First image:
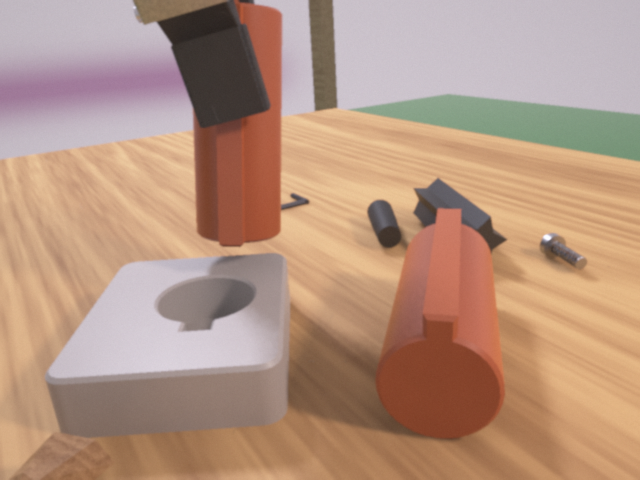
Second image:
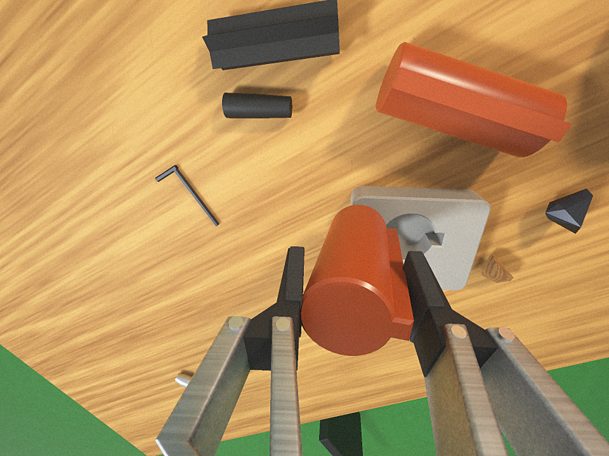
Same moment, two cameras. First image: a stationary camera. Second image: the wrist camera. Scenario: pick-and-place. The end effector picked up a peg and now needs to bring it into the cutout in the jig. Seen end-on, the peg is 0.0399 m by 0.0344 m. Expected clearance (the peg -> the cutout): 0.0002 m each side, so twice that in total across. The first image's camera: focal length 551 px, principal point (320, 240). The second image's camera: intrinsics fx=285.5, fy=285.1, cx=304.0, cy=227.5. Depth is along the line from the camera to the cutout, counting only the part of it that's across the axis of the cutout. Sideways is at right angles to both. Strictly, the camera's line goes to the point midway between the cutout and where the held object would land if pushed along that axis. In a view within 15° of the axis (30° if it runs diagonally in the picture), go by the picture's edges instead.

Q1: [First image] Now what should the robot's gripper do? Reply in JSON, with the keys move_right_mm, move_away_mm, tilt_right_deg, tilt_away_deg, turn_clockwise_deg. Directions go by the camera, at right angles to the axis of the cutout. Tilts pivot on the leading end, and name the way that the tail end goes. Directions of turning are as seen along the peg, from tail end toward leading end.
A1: {"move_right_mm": -15.6, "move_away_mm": -31.9, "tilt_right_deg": -6, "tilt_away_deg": -6, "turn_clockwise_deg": -2}
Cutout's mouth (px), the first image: (206, 296)
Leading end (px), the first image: (239, 233)
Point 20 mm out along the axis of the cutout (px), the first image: (198, 245)
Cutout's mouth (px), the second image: (407, 238)
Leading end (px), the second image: (358, 230)
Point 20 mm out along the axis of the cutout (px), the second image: (414, 254)
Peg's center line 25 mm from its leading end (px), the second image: (355, 247)
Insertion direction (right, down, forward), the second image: [0.11, -0.45, 0.89]
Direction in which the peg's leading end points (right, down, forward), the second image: [0.22, -0.36, 0.90]
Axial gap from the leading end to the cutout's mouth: 10.9 mm
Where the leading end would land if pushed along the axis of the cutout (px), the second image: (357, 222)
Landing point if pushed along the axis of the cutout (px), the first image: (242, 257)

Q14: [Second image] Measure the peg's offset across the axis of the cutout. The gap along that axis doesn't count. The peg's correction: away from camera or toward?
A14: Away from the camera.

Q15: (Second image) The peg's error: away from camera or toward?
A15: Toward the camera.

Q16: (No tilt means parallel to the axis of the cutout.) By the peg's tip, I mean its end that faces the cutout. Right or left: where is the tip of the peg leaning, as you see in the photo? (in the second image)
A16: right

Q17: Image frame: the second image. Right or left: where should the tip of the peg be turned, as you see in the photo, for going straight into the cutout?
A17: left

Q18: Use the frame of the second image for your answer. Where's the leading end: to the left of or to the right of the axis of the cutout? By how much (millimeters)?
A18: Left, 28.3 mm

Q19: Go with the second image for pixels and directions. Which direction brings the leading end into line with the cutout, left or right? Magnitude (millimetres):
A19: Right, 28.3 mm
